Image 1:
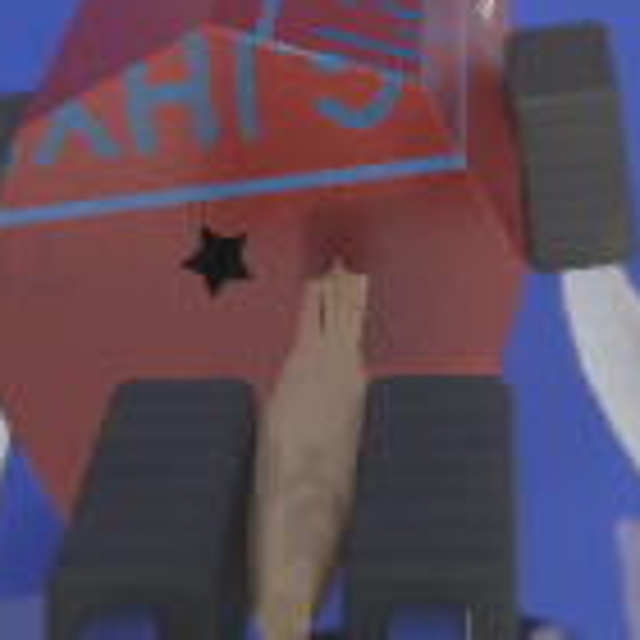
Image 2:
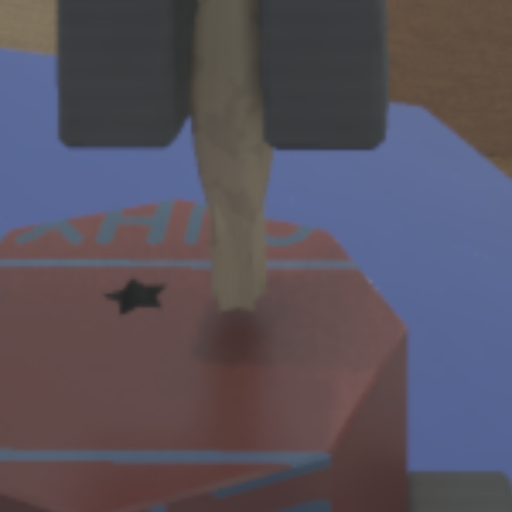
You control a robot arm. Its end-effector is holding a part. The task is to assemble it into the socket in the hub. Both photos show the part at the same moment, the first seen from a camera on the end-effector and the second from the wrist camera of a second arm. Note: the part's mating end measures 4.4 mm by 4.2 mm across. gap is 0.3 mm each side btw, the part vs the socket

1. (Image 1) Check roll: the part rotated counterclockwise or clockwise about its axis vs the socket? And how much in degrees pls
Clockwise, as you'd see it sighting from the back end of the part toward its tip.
Clockwise, 17.4°
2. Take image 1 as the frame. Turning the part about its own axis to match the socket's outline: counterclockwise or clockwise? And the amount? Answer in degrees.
Counterclockwise, 17.4°
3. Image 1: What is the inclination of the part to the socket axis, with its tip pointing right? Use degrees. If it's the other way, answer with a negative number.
+2.2
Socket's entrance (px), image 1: x=219, y=260
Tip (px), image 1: x=339, y=287
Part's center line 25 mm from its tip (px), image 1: x=289, y=587
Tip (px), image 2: x=238, y=299
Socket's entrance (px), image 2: x=136, y=296
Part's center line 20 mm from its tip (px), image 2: x=231, y=44
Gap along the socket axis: 1.1 mm
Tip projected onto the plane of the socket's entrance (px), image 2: x=238, y=313
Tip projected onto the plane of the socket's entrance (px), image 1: x=340, y=277
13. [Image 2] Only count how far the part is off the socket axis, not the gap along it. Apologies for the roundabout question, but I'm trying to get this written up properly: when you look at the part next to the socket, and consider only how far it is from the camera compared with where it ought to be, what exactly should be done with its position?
Move it farther from the camera
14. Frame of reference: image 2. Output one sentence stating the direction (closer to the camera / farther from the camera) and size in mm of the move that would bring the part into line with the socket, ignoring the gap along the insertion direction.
Move it 3.3 mm farther from the camera.
